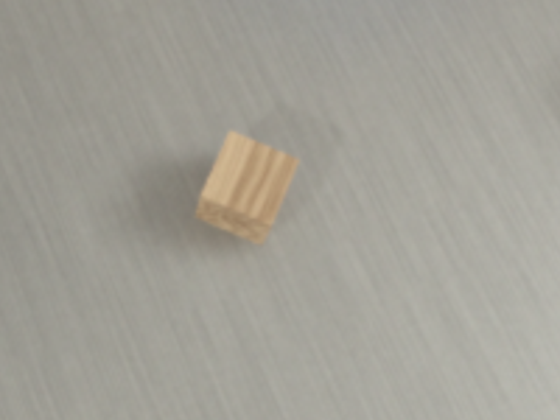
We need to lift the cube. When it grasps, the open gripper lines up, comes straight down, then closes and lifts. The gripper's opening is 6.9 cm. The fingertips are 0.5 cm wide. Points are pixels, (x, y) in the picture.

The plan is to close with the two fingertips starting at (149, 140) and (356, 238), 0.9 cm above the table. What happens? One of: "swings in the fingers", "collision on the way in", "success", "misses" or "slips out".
success
